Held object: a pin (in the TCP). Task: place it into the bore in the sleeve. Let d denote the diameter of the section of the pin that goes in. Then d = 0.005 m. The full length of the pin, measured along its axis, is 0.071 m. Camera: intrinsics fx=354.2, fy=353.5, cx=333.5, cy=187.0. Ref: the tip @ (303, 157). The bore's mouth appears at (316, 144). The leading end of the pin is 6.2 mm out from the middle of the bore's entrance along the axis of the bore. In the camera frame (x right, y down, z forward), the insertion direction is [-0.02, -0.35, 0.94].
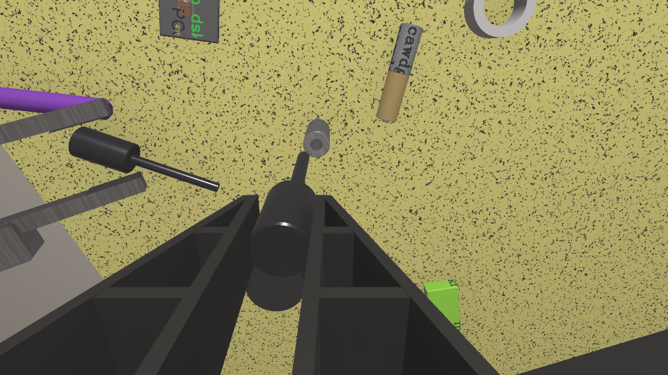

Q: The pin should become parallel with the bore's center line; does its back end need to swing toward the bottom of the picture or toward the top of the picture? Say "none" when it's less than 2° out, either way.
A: Up

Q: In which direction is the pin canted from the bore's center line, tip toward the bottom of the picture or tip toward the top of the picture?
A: Up

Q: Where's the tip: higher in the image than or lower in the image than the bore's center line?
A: Lower

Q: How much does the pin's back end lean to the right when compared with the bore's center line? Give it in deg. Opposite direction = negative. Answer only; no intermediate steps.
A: -1

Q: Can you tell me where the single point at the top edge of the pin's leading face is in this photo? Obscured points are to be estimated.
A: (303, 151)

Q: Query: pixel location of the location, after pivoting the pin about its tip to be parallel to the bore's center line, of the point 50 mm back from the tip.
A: (292, 203)

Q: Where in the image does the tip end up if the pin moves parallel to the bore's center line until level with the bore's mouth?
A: (304, 153)

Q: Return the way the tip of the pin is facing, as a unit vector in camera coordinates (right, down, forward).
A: [0.00, -0.40, 0.92]
